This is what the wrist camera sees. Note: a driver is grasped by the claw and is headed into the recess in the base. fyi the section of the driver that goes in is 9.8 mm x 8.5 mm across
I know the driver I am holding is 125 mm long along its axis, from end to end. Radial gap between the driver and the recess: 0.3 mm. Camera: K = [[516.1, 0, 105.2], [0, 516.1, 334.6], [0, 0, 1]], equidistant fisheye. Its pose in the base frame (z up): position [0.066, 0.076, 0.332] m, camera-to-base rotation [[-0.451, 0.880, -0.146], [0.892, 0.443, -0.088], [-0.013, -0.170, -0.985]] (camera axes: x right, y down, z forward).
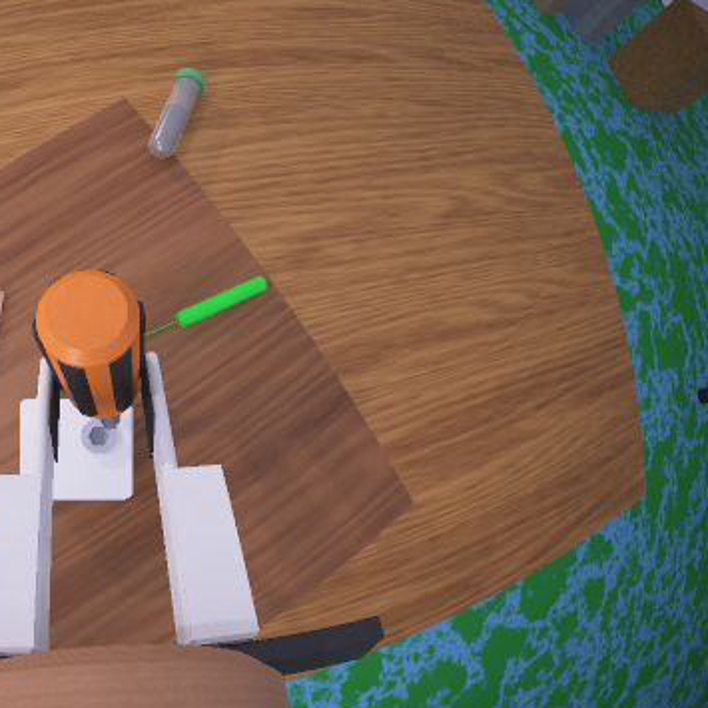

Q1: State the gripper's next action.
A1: Swing the driver's rear end 3 degrees right and 12 degrees toward the bottom of the picture, pivoting on its tip. Turn it 2 degrees clockwise, as seen from its rear end. Shift the driver 6 mm left and 8 mm toward the bottom of the picture. Then push it straight in.
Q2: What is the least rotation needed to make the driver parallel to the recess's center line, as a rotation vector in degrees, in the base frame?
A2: [-8, 10, 0]
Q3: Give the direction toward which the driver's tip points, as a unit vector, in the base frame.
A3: [0.17, 0.13, -0.98]
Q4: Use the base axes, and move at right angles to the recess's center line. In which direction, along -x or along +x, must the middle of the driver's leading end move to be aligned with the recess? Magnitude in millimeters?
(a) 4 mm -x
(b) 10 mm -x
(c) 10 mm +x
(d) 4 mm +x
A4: c
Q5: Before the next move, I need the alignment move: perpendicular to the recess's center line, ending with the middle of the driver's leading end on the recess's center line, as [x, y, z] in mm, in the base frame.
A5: [9.6, -1.8, 0.0]
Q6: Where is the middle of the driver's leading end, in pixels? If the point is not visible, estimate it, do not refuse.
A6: [110, 420]
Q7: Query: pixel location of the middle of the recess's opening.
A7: [98, 436]
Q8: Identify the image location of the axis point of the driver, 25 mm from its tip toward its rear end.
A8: [107, 408]
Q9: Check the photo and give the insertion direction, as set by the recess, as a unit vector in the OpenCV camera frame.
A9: [0.01, 0.17, 0.99]
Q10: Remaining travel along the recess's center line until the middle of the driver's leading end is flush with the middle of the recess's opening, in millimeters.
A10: Hard to tell from nearly end-on: probably 0 to 24 mm. A side view would help.
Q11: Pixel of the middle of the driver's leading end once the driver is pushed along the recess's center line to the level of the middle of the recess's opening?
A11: [110, 420]
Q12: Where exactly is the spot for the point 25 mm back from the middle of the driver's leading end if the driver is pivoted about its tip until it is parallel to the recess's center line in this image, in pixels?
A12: [110, 420]
